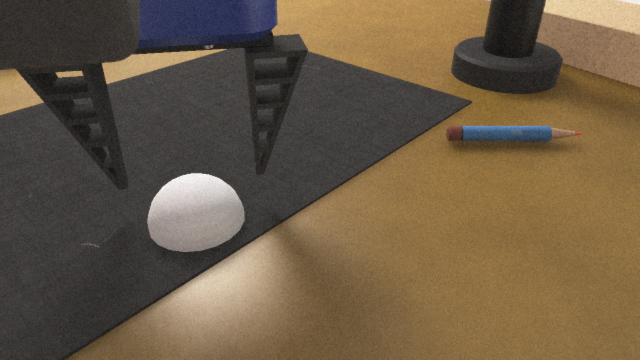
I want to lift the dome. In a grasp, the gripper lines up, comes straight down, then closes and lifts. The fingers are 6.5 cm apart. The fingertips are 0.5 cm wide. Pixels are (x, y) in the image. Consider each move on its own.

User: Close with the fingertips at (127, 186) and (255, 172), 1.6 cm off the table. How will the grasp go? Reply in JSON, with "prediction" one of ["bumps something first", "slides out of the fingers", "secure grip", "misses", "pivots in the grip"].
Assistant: {"prediction": "slides out of the fingers"}

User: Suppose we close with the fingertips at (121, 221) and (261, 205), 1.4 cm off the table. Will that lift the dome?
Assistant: No
